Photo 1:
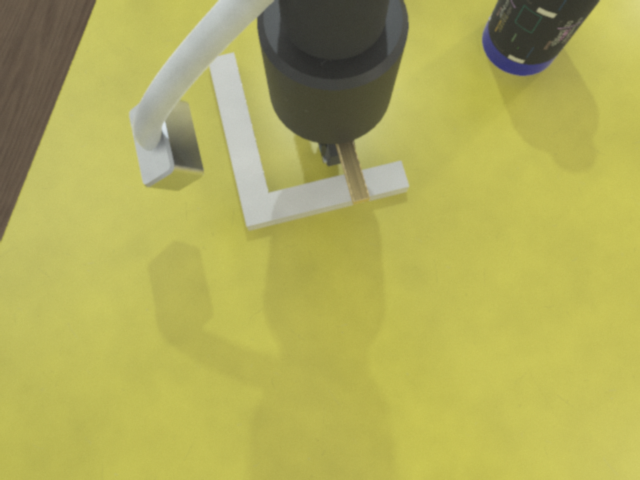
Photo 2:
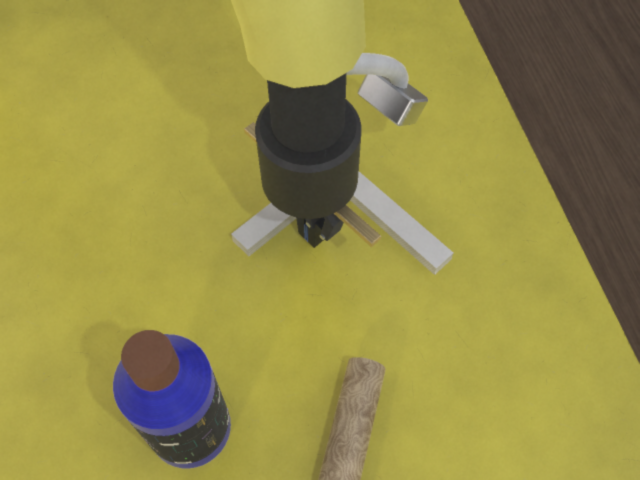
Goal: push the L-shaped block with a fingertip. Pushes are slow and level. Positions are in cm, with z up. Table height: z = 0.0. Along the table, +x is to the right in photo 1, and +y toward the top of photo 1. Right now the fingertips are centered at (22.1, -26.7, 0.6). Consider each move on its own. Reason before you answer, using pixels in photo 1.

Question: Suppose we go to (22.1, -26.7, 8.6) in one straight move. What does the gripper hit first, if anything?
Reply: Path of the gripper's tip: (327, 149) to (330, 93)
Height above the table: 0.6 cm to 8.6 cm
Nothing is in the way.
Answer: Nothing

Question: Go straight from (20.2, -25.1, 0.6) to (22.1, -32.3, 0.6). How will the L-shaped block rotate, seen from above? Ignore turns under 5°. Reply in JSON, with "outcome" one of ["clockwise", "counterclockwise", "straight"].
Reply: Center of mass: (281, 161)
Path: (302, 128) to (327, 223)
Looking along the push, its line passes 2.1 cm left of the center of mass.
Pushing on the left turns it clockwise.
Answer: {"outcome": "clockwise"}

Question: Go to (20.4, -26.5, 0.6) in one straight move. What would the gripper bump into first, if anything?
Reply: Path of the gripper's tip: (327, 149) to (304, 146)
Height above the table: 0.6 cm to 0.6 cm
Nothing is in the way.
Answer: Nothing

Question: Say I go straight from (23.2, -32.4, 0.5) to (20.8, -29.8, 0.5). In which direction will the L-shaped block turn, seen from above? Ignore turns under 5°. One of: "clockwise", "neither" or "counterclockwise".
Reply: Center of mass: (281, 161)
Path: (344, 225) to (309, 190)
The line of the push goes through the center of mass.
That leaves almost no lever to turn it.
Answer: neither

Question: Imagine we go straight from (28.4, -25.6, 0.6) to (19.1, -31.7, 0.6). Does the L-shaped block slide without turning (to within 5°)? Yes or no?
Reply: Center of mass: (281, 161)
Path: (413, 134) to (285, 216)
Looking along the push, its line passes 3.6 cm left of the center of mass.
Pushing on the left turns it clockwise.
Answer: No

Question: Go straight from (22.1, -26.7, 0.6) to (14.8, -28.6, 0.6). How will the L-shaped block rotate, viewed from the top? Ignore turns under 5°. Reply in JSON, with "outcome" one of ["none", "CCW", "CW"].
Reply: Center of mass: (281, 161)
Path: (327, 149) to (226, 174)
The line of the push goes through the center of mass.
That leaves almost no lever to turn it.
Answer: {"outcome": "none"}
